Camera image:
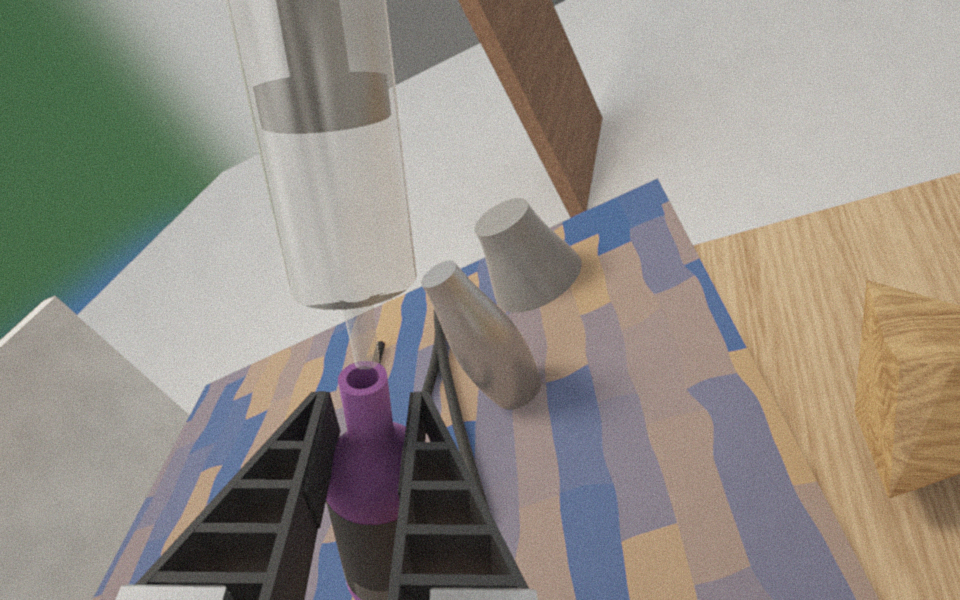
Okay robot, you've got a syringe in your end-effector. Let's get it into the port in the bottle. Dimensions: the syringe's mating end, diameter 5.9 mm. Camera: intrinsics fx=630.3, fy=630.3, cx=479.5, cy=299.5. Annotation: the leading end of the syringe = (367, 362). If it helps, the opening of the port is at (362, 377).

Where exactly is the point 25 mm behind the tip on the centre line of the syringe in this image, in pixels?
(348, 245)
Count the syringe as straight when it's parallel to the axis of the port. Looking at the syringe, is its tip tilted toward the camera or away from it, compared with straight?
toward
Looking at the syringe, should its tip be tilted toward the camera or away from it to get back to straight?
away
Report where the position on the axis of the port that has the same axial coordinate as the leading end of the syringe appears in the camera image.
(360, 364)
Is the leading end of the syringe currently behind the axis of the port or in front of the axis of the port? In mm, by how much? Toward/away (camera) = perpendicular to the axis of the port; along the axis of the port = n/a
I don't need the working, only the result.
Behind, 0.1 mm
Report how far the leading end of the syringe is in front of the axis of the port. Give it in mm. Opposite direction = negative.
-0.1
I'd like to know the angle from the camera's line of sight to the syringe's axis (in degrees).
59 degrees
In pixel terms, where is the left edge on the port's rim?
(346, 380)
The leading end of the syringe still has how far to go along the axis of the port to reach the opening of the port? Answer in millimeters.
3.7 mm
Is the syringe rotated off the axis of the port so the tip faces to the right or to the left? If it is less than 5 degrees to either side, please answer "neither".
neither
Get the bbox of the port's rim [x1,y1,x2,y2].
[346, 366, 379, 389]
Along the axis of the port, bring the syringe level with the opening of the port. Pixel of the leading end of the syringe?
(369, 375)
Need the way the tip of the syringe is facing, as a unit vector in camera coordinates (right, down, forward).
[0.06, 0.89, 0.46]
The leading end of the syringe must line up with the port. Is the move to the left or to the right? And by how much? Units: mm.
Left, 1.4 mm
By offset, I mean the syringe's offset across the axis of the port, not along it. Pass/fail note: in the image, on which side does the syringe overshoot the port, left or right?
Right
